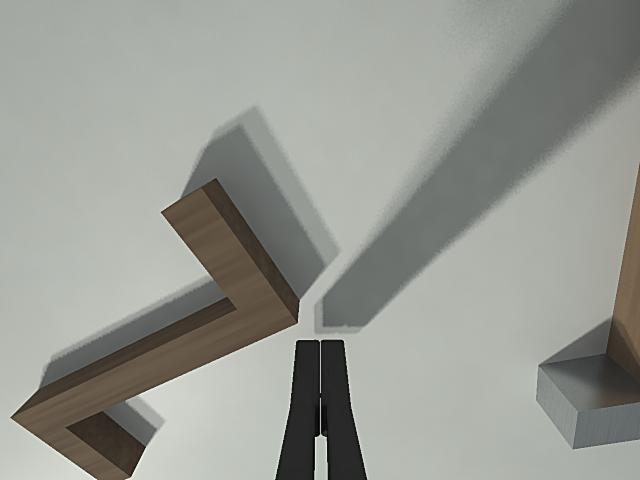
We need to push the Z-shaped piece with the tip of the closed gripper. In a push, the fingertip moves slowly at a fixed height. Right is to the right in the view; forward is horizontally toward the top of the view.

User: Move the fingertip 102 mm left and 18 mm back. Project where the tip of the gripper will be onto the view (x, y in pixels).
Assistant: [113, 382]

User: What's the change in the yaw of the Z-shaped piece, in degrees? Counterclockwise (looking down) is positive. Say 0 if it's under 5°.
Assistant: 0

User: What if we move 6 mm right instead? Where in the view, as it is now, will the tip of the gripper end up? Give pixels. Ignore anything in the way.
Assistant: [333, 353]

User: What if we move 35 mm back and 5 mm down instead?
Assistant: [320, 397]

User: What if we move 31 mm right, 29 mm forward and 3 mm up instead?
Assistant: [392, 305]
